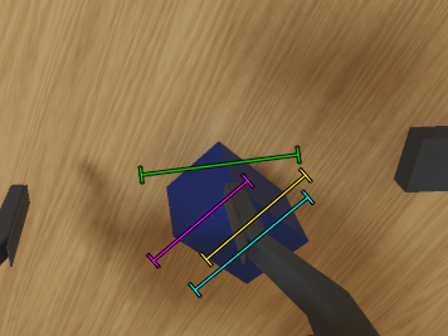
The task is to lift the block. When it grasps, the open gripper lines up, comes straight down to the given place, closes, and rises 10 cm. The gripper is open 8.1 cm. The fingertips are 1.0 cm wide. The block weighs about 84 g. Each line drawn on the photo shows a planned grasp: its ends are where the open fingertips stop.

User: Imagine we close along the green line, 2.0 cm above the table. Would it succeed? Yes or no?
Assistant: No
